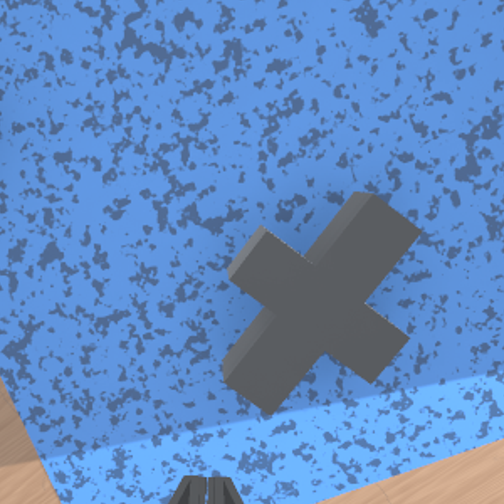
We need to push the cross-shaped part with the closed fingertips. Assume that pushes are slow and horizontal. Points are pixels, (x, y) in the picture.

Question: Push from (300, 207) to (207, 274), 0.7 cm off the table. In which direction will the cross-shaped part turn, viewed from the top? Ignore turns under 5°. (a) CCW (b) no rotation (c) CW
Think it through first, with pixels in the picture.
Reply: In the picture, it goes mostly left.
The center of mass is at (313, 301). Projected to the push's height, it's at (310, 297).
The push's line passes above the center of mass.
Pushing left, above the center of mass, turns it counterclockwise.
Answer: a
